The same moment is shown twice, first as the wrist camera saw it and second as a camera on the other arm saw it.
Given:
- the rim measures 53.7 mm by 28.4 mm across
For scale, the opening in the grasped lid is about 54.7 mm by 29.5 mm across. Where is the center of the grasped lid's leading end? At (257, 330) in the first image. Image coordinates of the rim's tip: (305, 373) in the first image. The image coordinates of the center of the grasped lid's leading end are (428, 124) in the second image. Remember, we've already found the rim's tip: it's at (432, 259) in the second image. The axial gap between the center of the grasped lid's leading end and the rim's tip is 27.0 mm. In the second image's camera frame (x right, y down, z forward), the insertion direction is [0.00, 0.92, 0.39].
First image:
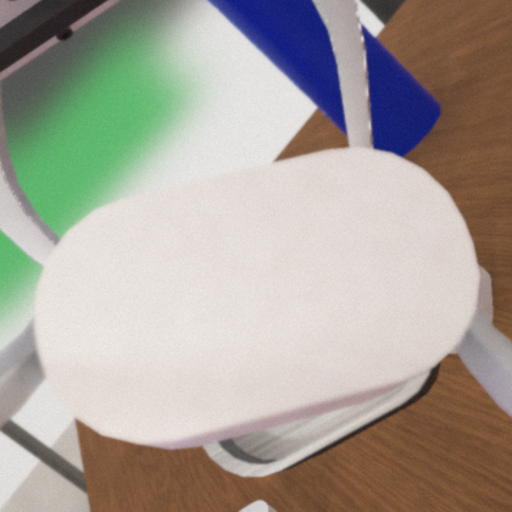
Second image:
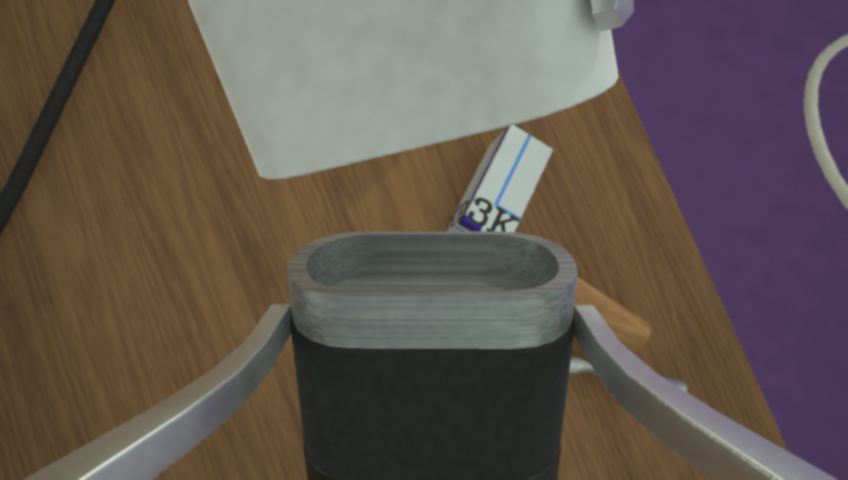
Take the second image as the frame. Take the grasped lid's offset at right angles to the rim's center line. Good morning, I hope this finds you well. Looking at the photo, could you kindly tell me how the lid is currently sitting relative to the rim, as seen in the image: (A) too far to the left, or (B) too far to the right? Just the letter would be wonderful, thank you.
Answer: A
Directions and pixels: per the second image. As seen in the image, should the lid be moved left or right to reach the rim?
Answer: Right
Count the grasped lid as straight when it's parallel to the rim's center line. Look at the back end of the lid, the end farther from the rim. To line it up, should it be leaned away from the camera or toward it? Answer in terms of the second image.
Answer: Toward it
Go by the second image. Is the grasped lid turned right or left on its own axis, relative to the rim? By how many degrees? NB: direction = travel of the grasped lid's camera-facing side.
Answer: Left, 13 deg
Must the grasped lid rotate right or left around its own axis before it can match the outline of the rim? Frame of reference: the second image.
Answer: Right
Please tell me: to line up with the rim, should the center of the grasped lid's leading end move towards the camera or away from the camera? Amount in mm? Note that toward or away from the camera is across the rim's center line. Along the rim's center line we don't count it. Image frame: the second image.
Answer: Away, 7.3 mm
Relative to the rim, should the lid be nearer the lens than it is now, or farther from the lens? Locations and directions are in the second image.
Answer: Farther
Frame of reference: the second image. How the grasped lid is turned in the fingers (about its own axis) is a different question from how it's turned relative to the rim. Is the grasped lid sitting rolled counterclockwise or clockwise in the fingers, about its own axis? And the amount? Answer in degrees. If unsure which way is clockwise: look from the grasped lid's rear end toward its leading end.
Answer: Counterclockwise, 14 deg
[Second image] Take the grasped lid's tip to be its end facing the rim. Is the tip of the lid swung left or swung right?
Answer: It's swung right.
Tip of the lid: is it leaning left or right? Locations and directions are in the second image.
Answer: Right.
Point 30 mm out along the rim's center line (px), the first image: (270, 369)
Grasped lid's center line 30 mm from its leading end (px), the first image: (257, 287)
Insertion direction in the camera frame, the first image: [0.28, 0.23, 0.93]
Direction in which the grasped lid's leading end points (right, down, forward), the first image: [0.01, 0.34, 0.94]
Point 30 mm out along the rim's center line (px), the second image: (432, 98)
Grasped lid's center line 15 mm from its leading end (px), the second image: (400, 27)
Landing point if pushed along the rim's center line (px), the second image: (428, 277)
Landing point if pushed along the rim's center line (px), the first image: (291, 340)
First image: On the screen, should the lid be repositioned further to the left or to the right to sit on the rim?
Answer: It should be repositioned further to the right.
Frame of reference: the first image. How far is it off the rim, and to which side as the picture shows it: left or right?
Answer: 2.9 mm to the left
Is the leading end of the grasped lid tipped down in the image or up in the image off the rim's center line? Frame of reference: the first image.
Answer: Down
